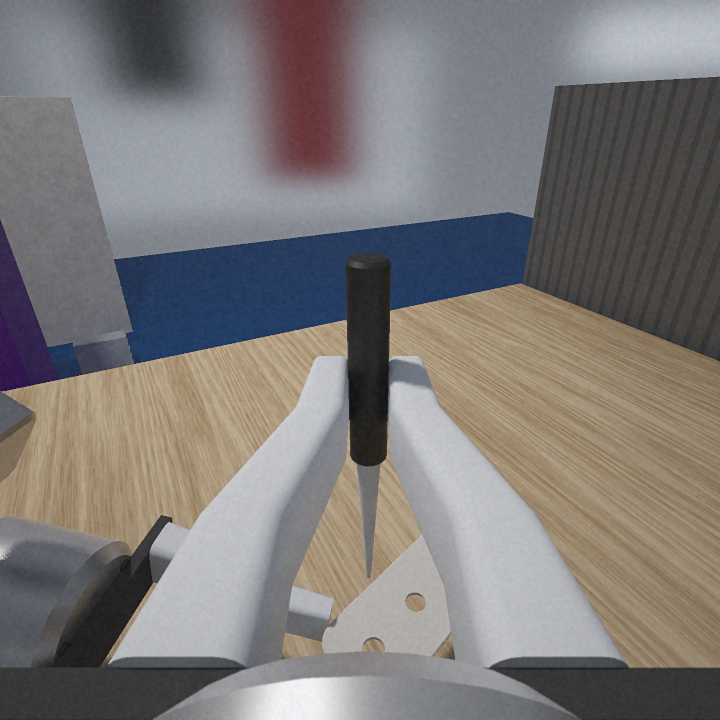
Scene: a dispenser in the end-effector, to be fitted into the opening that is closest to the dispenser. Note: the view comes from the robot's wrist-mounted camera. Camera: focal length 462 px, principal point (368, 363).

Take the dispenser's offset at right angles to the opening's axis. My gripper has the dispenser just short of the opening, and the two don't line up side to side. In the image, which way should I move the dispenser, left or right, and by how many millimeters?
Right, 1.9 mm

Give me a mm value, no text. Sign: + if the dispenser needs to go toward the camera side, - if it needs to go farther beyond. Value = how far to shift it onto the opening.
2.9
